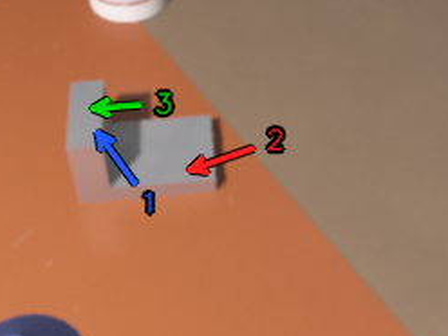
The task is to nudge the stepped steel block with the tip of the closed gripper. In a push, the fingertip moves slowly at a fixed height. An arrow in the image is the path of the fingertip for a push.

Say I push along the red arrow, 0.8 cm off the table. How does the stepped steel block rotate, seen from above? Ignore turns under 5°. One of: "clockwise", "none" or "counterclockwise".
clockwise
